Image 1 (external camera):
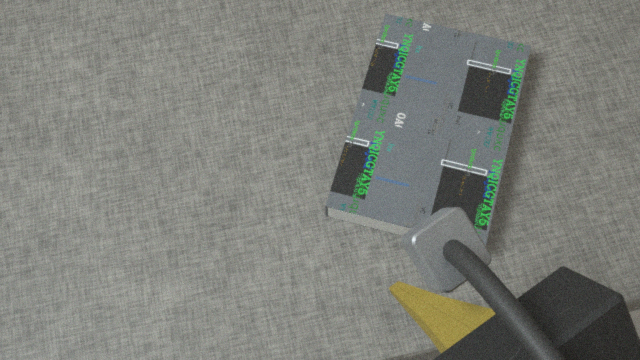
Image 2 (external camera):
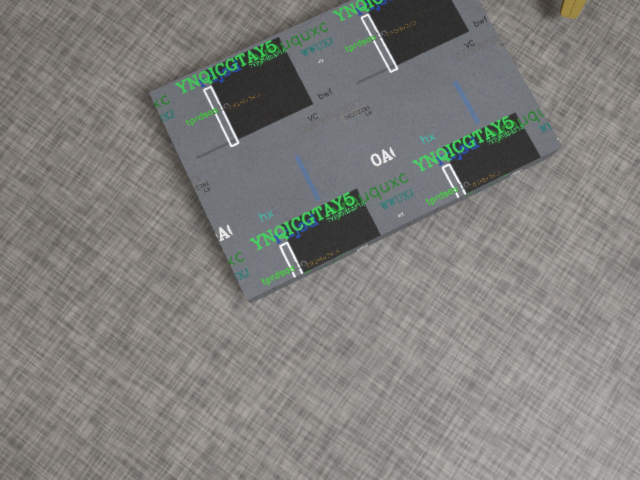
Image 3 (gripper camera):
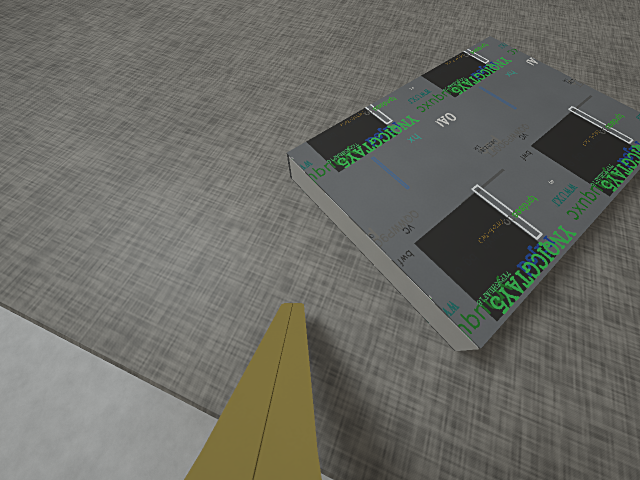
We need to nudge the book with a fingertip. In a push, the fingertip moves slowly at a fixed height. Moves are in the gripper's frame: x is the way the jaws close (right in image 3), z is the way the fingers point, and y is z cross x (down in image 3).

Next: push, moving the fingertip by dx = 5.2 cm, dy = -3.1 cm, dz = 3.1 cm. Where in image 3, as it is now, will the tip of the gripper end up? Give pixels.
[399, 218]

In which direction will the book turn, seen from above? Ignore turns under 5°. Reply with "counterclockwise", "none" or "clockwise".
none

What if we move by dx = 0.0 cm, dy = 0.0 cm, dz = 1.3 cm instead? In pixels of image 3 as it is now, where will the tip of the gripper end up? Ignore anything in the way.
[295, 291]

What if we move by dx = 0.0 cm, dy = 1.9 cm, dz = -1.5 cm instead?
[290, 369]

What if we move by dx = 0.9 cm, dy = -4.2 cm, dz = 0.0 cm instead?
[314, 211]
